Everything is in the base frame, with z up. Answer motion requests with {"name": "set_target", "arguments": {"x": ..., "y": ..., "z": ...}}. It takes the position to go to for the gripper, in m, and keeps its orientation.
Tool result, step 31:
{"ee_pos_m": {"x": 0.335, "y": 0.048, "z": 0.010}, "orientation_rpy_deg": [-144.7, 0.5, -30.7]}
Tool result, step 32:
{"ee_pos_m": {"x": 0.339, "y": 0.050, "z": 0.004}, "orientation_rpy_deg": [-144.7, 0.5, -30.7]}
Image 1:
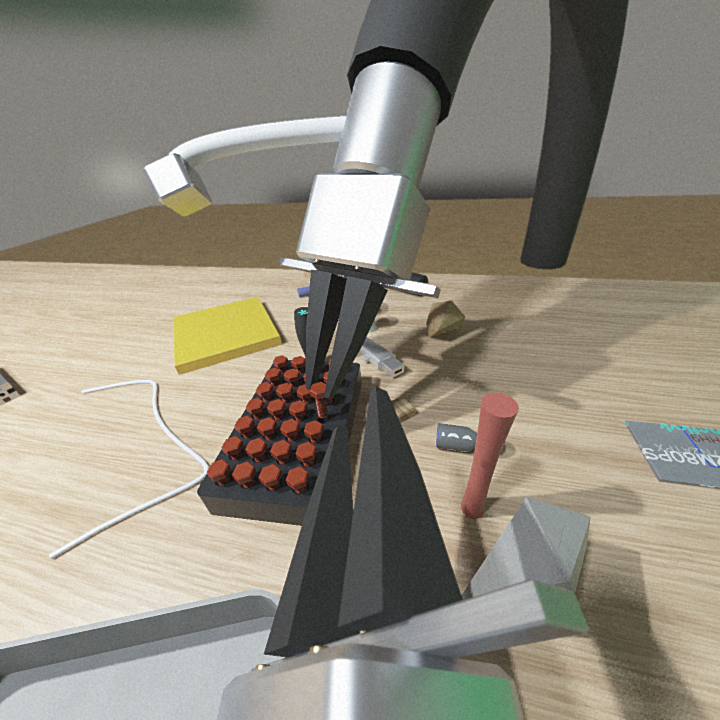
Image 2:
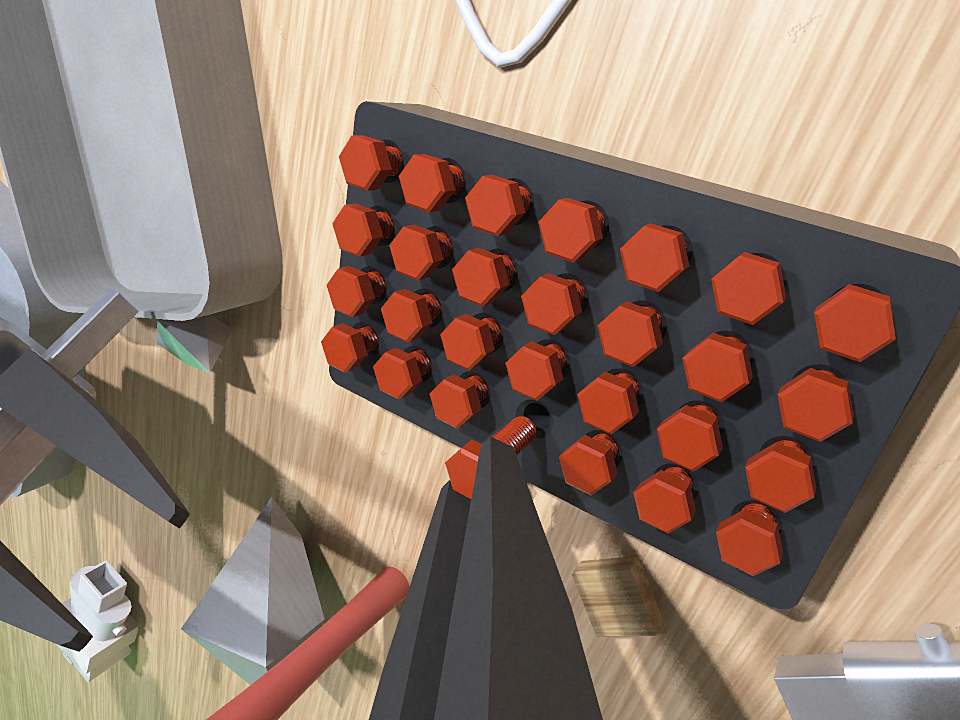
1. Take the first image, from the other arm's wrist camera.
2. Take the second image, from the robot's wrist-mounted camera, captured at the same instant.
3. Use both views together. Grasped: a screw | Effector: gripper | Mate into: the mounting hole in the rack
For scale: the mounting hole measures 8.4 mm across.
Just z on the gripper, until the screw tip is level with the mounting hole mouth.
{"name": "set_target", "arguments": {"x": 0.339, "y": 0.050, "z": -0.001}}

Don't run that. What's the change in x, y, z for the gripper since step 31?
{"x": 0.004, "y": 0.002, "z": -0.006}
